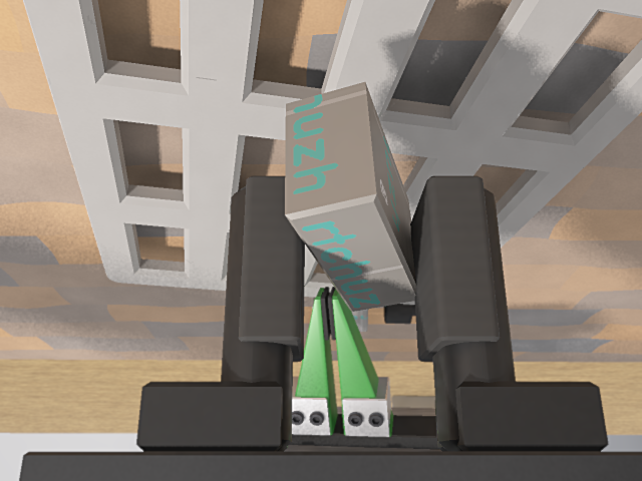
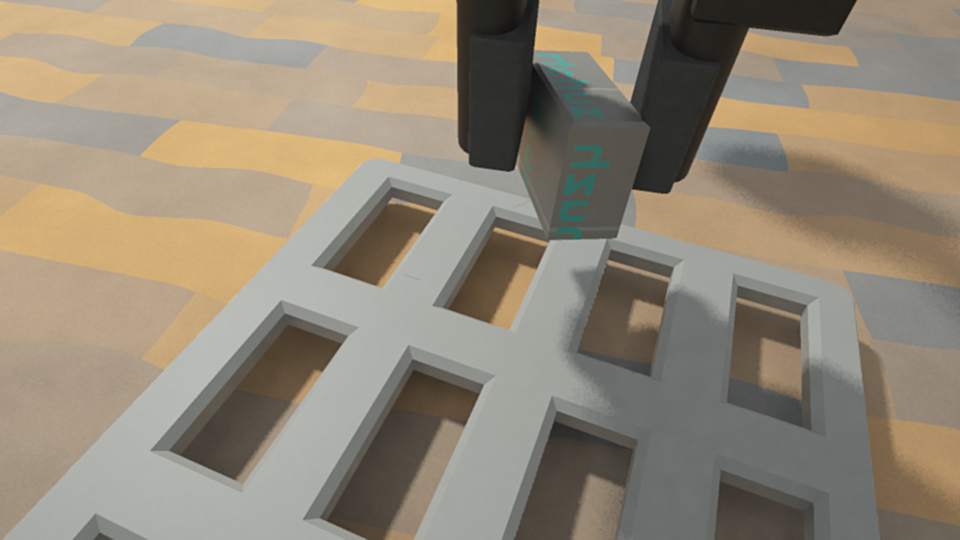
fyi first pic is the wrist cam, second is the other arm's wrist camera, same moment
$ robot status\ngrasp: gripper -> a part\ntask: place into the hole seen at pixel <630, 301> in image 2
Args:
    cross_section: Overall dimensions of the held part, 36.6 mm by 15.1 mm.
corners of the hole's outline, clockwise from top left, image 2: (612, 244), (676, 262), (653, 372), (577, 347)
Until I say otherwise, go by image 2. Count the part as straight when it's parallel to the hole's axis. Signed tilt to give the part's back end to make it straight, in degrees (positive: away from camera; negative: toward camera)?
-6°
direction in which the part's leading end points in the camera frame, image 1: [-0.03, -0.84, 0.55]
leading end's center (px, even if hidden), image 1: (353, 153)
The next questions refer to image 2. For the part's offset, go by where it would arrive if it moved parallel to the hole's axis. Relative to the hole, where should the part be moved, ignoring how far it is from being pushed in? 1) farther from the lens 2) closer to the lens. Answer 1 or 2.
2
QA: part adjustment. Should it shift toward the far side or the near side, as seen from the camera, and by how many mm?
Near side, 0.8 mm
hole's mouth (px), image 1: (448, 67)
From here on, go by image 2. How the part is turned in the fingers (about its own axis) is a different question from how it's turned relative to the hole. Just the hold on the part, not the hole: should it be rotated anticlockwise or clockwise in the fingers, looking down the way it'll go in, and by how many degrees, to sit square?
Clockwise, 19°
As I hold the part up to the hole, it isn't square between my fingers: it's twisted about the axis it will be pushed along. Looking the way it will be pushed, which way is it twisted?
Counterclockwise
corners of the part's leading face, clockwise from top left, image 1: (291, 102), (362, 82), (404, 195), (346, 208)
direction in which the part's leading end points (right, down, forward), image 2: [-0.09, 0.76, 0.64]
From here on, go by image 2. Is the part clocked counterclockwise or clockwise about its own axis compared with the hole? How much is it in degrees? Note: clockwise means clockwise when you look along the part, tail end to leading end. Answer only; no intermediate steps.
counterclockwise, 30°
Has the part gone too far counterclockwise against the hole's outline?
Yes
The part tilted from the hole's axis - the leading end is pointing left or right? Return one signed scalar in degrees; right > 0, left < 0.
-1
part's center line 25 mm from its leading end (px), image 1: (361, 258)
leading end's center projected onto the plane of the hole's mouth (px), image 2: (543, 276)
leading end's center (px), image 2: (558, 193)
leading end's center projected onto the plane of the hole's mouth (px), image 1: (350, 54)
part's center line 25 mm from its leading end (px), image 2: (580, 89)
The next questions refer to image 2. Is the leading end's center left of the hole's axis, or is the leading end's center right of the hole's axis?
left
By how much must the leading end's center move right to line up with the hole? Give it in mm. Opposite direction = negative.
23.3
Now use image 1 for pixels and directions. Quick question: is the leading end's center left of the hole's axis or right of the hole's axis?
left
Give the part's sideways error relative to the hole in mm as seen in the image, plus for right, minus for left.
-21.9 mm
